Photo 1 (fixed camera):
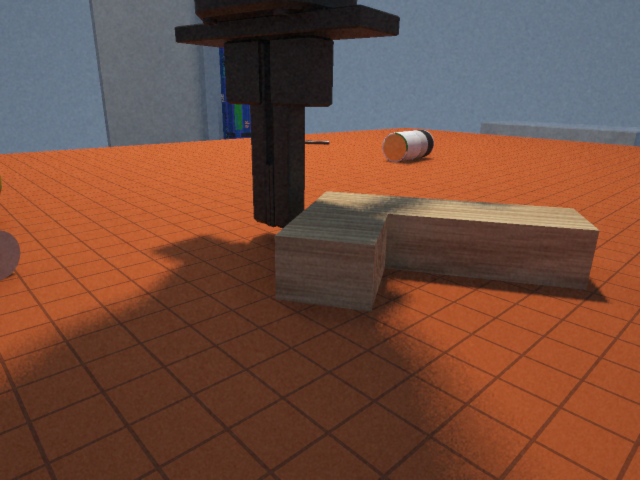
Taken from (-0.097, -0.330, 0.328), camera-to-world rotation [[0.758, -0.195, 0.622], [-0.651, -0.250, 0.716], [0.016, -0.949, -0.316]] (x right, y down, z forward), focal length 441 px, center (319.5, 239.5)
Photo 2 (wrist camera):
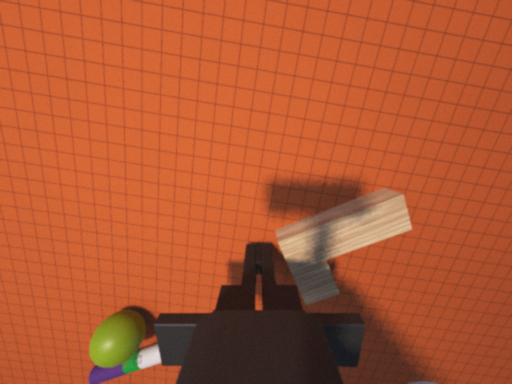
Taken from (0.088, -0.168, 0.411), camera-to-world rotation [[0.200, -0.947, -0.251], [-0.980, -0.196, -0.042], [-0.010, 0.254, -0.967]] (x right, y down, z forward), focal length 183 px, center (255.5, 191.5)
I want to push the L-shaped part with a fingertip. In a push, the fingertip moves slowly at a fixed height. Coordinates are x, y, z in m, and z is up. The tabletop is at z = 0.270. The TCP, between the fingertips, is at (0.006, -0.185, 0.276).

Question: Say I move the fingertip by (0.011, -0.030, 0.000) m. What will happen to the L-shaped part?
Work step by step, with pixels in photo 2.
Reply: The push goes from (258, 248) to (297, 243).
In photo 2, it goes mostly right.
The center of mass is at (330, 242).
The push's line passes through the center of mass.
Pushing right, through the center of mass, slides it with almost no turn.
Answer: It slides along with almost no turn.

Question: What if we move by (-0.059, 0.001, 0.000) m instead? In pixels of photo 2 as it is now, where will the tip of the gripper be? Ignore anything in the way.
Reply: (244, 304)

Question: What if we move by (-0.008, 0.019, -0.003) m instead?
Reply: (234, 250)

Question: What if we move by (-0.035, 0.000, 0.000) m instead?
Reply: (250, 282)

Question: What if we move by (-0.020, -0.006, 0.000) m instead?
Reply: (260, 269)
